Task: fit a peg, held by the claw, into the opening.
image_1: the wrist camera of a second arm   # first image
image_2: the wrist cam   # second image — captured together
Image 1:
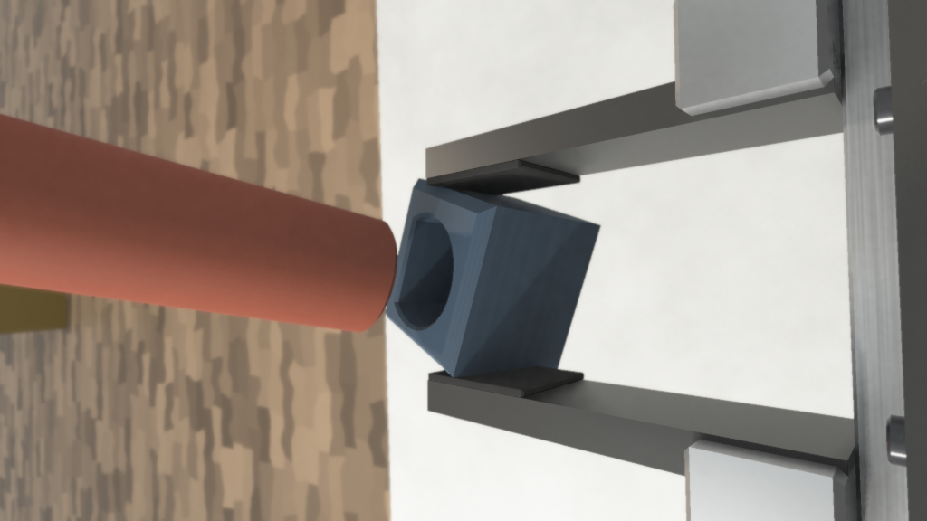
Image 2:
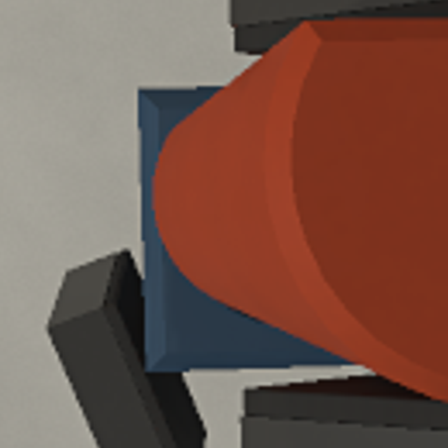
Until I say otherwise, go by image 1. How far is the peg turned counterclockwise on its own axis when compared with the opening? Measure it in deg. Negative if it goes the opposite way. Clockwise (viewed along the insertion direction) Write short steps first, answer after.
Across its leading end, its midline runs from (356, 323) to (388, 227)
Matched to the opening, that would run from (356, 323) to (388, 227)
So it's rolled about 0°
Answer: 0
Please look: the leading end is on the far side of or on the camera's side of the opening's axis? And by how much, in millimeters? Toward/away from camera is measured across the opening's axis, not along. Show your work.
Leading end at (372, 276), opening at (419, 271)
Gap along the axis ≈ 10.5 mm
Pushed straight in, it lands at (412, 278)
Its miss has a component of 5.9 px away from the camera
Scale that way ≈ 2.21 px/mm
Offset = 5.9 / 2.21 = 2.7 mm
Answer: 2.7 mm to the far side
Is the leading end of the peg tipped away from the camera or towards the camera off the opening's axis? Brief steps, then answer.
If it were straight, the peg would be seen about 64° from end-on
It's seen about 66° from end-on
Its tail end leans 66 - 64 = 2° away from the camera, so its leading end points towards the camera
Answer: towards
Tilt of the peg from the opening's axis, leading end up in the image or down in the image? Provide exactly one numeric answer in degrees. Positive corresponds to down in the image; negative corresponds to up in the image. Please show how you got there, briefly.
Leading end at (372, 276)
50 mm back along its center line: (103, 220)
If it were straight, that would be at (96, 258)
The difference has a component of 38.6 px up in the image
At about 5.99 px/mm, that's 38.6 / 5.99 = 6.4 mm
Its tail end leans asin(6.4 / 50) = 7° that way, so its leading end points down in the image
Answer: 7
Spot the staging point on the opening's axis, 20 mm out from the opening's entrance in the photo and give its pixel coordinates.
(337, 264)
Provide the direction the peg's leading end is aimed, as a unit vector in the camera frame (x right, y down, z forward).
[0.81, 0.21, 0.55]
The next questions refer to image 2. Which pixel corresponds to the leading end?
(270, 194)
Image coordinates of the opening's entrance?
(293, 206)
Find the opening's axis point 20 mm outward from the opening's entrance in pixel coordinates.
(295, 218)
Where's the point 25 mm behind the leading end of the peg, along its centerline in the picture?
(299, 190)
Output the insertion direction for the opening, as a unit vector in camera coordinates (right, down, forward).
[-0.04, -0.02, 1.00]
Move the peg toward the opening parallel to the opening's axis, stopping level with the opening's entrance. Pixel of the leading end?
(270, 189)
